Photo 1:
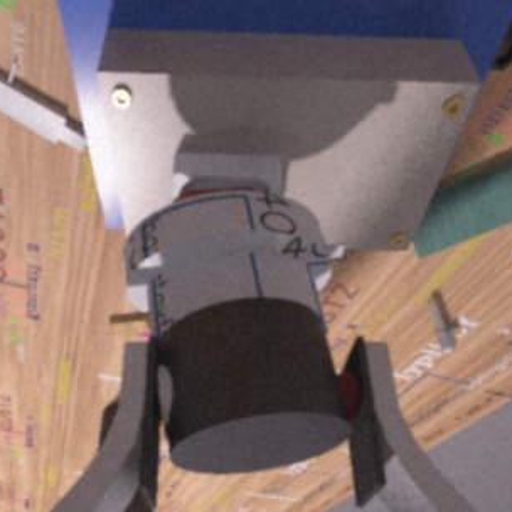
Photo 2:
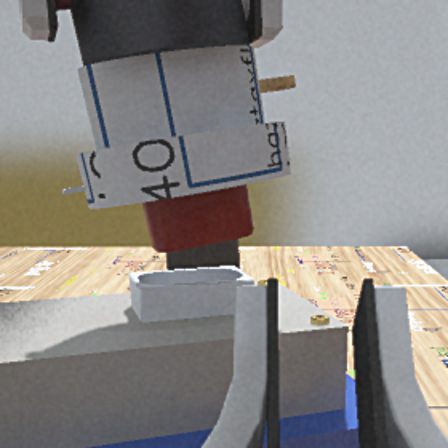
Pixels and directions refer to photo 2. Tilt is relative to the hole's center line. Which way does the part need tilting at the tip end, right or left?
Left
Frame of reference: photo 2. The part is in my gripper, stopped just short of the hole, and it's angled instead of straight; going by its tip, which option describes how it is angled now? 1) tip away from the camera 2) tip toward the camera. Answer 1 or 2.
2
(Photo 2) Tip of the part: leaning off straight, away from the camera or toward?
Toward
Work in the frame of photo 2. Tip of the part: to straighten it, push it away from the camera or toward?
Away
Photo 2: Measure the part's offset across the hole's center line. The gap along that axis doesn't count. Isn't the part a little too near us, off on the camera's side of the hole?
Yes
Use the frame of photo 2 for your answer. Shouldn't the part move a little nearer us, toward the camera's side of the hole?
No
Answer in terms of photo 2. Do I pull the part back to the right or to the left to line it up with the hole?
left
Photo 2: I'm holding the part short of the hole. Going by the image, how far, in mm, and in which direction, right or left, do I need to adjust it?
4 mm, left
